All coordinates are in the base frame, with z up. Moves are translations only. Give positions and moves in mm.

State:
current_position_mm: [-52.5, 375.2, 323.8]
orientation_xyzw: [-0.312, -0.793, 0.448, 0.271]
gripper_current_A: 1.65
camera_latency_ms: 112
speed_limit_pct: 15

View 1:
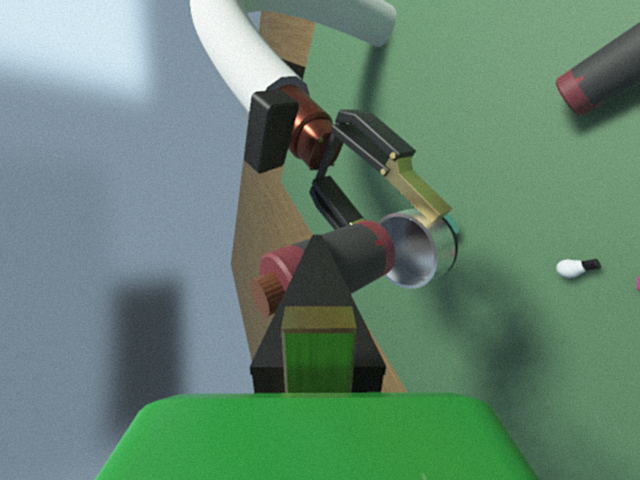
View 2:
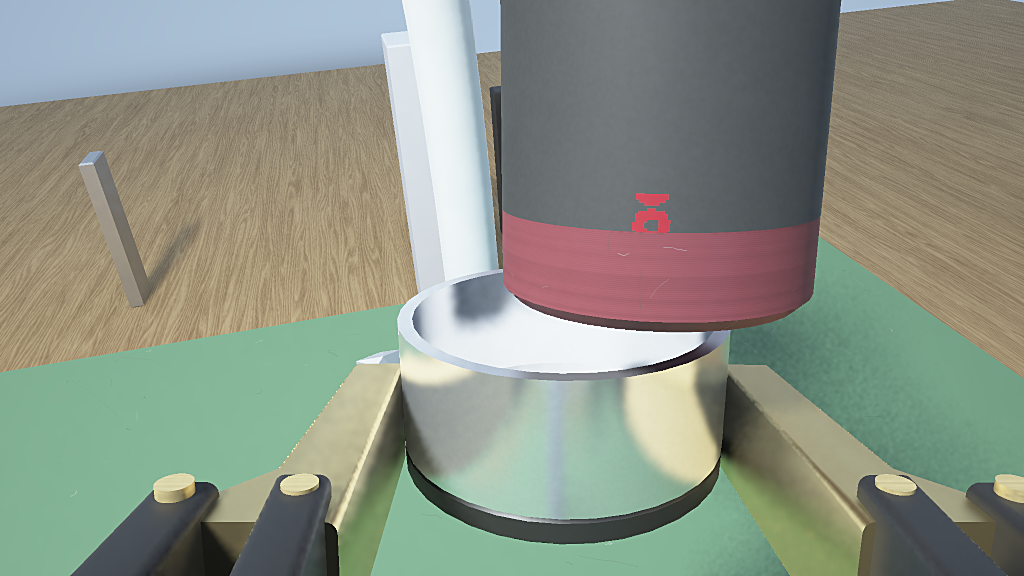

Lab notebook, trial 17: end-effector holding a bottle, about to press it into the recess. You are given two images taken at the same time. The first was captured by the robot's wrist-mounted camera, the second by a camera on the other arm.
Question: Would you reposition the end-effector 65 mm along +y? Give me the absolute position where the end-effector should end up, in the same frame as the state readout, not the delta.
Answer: [-52.5, 440.2, 323.8]
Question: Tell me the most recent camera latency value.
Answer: 112 ms
